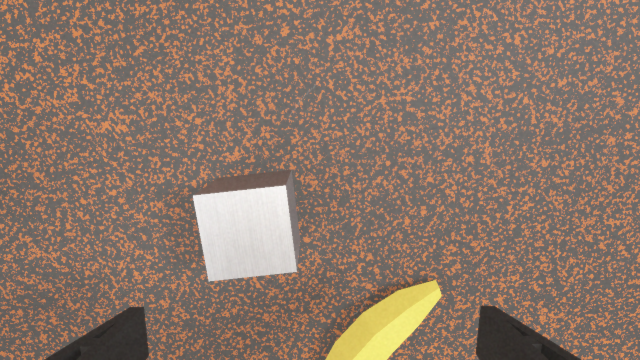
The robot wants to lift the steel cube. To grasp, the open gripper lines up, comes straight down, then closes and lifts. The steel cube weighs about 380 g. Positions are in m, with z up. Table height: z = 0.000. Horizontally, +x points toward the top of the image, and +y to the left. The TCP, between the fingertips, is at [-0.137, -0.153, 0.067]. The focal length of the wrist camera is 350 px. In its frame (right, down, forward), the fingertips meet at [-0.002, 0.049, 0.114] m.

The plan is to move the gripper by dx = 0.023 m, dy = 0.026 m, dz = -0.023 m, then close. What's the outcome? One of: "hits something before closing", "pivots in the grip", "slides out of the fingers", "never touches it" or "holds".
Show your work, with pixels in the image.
Open fingertips: [97, 238] and [386, 238]
Their height above the table: 0.045 m
Way in: clear.
Between the pads: nothing. They close 0.008 m short of it.
Answer: never touches it

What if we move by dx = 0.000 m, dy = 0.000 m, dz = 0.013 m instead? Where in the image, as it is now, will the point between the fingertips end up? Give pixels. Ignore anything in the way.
[313, 359]

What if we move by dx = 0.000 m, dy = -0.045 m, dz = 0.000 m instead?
[450, 329]

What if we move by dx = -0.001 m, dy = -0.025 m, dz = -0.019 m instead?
[380, 302]

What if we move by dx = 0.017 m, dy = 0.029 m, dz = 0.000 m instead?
[222, 284]
